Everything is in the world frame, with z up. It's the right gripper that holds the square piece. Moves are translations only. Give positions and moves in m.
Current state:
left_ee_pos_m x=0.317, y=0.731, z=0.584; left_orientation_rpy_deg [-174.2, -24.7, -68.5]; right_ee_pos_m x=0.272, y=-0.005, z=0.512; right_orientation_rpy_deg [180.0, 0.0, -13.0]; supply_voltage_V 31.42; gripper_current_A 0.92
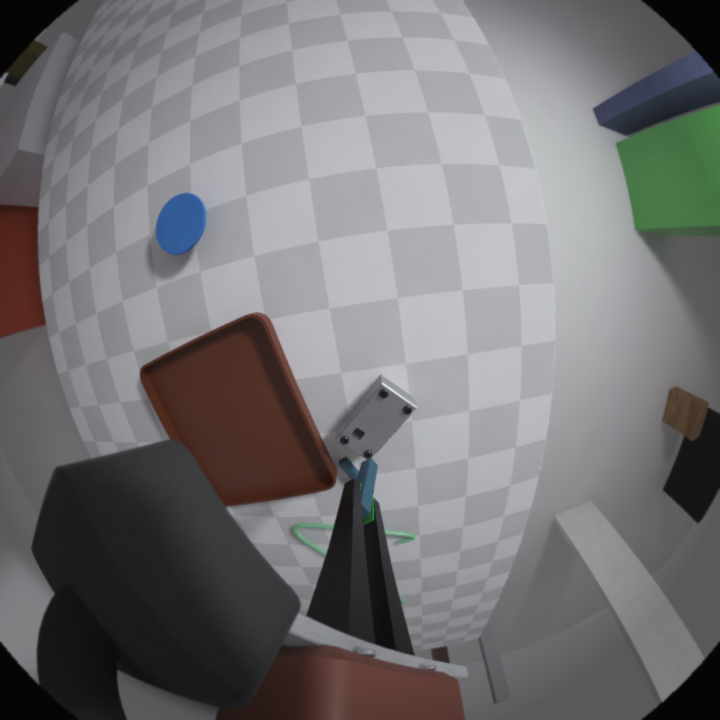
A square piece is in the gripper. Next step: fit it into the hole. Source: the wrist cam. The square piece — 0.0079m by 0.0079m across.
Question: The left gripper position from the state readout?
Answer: x=0.317, y=0.731, z=0.584
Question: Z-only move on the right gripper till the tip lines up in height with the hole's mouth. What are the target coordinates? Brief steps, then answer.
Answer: Now at x=0.272, y=-0.005, z=0.512
Move by x=0.000, y=0.000, z=-0.042
x: 0.272 + 0.000 = 0.272
y: -0.005 + 0.000 = -0.005
z: 0.512 - 0.042 = 0.470
=> x=0.272, y=-0.005, z=0.470
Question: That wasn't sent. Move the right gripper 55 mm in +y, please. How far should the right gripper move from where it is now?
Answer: x=0.000, y=0.055, z=0.000
